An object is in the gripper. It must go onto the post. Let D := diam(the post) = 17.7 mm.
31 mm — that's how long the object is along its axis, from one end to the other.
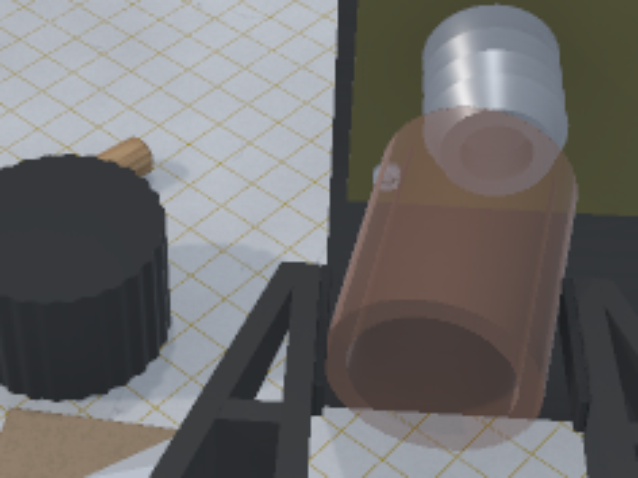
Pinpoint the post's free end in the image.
(496, 153)
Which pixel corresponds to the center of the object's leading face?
(478, 181)
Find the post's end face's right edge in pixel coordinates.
(554, 150)
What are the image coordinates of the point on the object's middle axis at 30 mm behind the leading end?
(432, 371)
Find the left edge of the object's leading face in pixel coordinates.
(382, 174)
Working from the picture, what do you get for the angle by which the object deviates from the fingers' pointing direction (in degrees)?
13°
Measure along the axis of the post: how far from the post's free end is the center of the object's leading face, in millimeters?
4.4 mm
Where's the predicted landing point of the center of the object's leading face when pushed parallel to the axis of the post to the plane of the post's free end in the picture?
(477, 157)
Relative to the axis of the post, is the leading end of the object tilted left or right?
right
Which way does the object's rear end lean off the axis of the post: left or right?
left
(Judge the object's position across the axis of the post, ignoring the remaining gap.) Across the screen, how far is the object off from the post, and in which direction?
2.4 mm to the left
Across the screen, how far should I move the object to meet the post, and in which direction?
2.4 mm to the right
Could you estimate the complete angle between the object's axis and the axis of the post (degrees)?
11°
